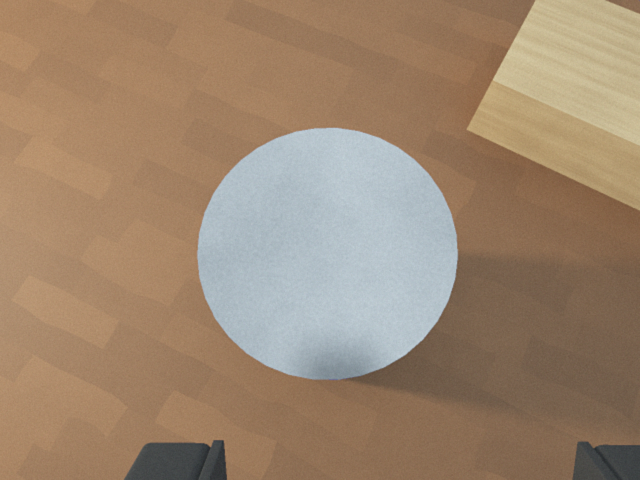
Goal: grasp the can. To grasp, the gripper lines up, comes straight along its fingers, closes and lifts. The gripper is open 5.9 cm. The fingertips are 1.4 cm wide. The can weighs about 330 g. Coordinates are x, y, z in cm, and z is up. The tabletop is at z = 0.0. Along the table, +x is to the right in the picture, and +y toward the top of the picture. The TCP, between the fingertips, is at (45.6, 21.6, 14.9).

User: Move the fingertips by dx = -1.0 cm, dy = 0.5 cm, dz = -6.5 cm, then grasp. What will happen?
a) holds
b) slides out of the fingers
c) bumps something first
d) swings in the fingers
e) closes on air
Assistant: e
